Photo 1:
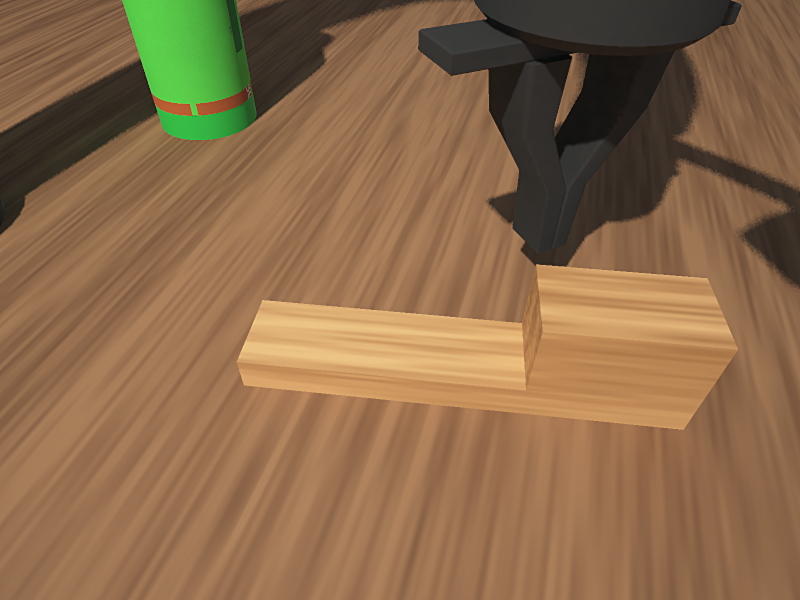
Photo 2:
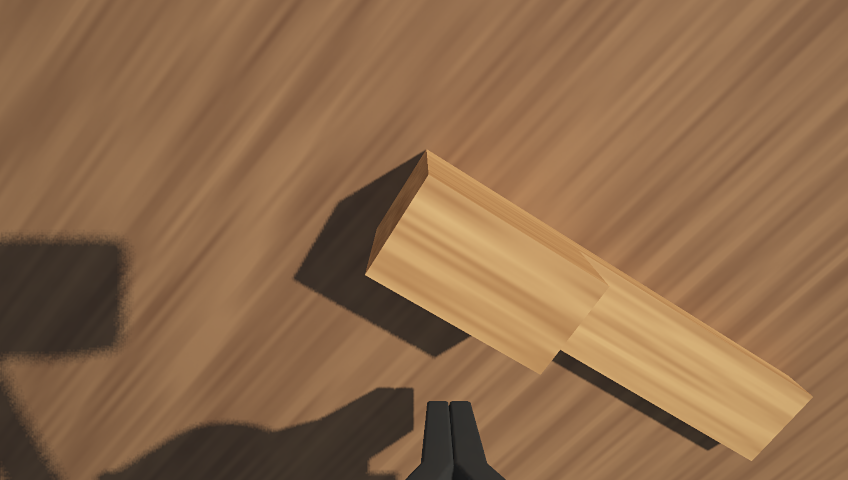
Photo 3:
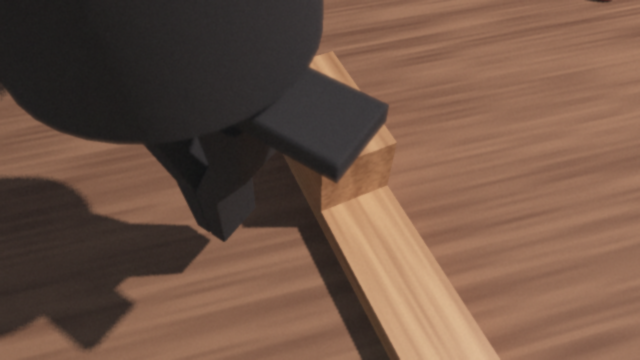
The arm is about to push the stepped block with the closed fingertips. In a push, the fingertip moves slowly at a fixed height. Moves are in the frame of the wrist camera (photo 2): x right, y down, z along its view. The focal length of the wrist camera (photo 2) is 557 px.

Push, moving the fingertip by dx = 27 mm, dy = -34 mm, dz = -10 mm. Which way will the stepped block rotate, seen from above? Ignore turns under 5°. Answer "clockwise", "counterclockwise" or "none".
none

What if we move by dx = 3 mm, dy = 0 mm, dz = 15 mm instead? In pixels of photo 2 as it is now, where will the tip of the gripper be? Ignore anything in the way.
[455, 411]

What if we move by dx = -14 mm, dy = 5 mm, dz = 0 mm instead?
[403, 442]
